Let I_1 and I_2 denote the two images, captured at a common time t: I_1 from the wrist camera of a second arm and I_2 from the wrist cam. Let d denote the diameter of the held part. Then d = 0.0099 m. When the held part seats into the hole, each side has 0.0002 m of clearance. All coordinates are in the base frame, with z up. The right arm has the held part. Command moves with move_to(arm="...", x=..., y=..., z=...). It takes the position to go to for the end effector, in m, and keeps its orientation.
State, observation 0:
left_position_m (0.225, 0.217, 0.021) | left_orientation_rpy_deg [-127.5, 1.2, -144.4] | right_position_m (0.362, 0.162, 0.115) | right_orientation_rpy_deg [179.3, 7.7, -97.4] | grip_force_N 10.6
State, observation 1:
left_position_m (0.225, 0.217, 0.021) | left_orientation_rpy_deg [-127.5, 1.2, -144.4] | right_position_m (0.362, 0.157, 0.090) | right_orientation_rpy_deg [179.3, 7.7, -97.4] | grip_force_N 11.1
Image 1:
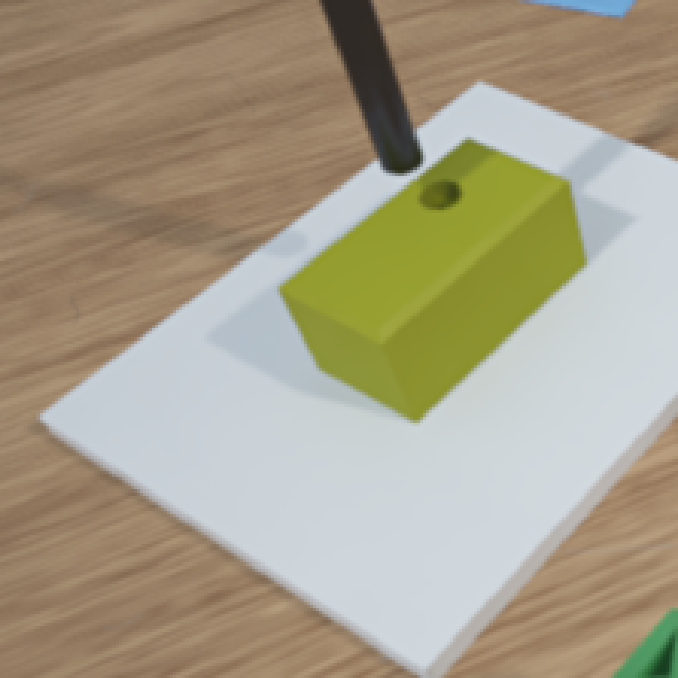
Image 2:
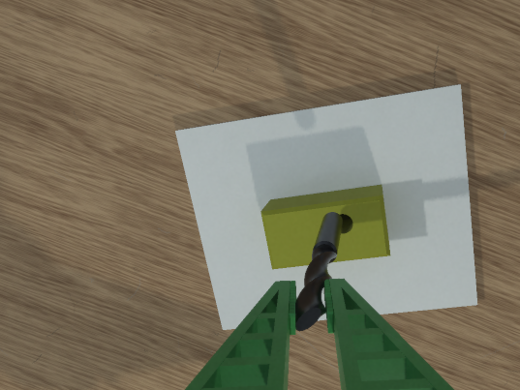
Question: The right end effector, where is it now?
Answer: (0.362, 0.157, 0.090)
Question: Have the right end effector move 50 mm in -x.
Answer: move_to(arm="right", x=0.312, y=0.157, z=0.090)
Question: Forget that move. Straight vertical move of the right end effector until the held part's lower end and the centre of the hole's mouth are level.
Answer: move_to(arm="right", x=0.362, y=0.157, z=0.081)
